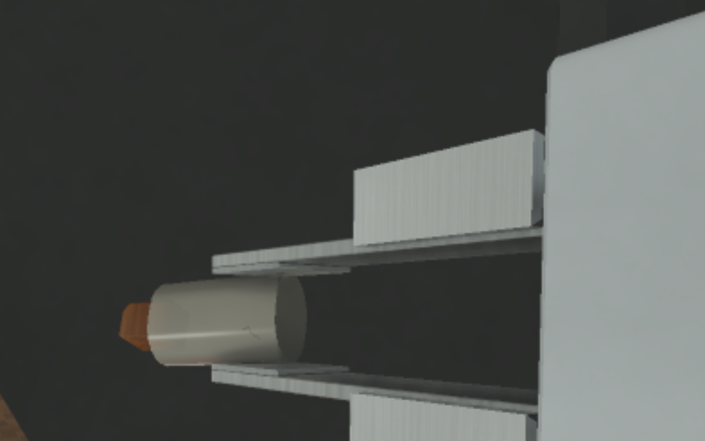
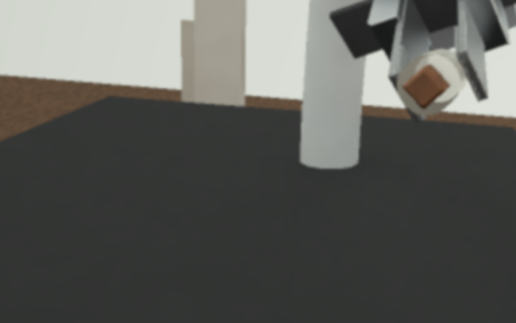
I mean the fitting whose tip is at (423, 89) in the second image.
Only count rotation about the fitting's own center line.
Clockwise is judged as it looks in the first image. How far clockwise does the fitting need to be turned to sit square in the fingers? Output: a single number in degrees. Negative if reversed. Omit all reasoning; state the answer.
-22

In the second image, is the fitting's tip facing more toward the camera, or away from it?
Toward
